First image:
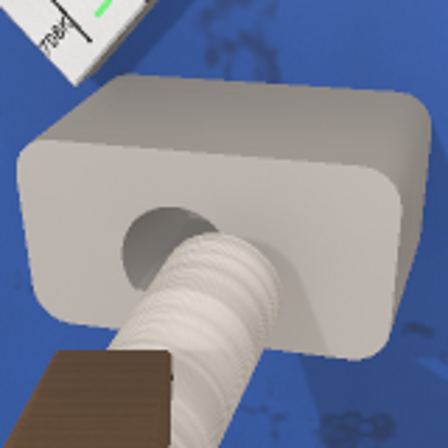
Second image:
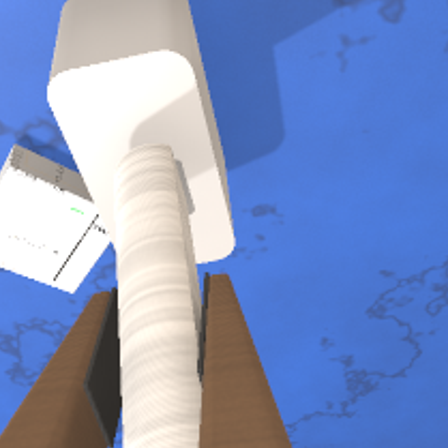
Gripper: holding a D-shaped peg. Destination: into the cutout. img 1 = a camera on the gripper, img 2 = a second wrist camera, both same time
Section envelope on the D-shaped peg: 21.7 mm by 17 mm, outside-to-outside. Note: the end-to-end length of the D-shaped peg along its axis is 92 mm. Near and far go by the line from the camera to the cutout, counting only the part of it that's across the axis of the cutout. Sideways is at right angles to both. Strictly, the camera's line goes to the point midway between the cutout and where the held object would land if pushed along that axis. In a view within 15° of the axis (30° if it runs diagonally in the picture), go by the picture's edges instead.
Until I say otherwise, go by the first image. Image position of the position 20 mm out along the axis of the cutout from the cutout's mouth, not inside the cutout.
(140, 314)
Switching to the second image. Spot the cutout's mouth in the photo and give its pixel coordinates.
(166, 191)
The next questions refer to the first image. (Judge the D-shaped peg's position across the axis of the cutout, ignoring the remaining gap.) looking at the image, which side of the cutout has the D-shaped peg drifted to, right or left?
right
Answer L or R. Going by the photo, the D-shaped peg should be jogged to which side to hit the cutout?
L
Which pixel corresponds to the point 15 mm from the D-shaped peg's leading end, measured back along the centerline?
(196, 336)
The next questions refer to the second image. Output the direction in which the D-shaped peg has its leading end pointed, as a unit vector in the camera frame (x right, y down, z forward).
[-0.14, -0.76, 0.63]
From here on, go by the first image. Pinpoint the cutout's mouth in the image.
(177, 264)
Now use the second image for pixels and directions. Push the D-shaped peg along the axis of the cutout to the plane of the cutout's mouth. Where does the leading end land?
(155, 159)
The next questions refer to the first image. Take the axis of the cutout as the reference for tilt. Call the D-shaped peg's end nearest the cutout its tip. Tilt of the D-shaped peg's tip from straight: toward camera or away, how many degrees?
Toward, 2.7°
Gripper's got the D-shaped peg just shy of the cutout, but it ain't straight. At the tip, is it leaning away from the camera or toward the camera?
Toward
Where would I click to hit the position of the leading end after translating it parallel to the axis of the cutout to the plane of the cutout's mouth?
(235, 269)
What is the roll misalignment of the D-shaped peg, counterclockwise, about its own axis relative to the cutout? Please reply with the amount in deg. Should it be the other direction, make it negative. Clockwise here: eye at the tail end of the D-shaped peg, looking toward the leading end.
-0.5
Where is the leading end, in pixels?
(222, 290)
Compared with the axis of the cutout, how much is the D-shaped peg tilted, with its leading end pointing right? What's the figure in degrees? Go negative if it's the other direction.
-1.7
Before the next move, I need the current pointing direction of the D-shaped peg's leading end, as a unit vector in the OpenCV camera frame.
[0.28, -0.63, 0.72]
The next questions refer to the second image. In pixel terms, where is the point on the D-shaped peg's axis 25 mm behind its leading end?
(162, 244)
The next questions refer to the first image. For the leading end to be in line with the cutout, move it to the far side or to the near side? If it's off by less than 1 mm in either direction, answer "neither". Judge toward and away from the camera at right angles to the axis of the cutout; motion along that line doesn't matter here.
far side
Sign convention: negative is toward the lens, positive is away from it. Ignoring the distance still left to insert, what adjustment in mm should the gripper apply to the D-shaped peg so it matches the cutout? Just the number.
6.2
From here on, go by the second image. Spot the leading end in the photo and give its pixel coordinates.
(155, 179)
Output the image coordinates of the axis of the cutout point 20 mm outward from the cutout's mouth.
(168, 239)
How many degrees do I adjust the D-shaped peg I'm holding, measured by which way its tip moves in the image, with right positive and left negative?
3.1°
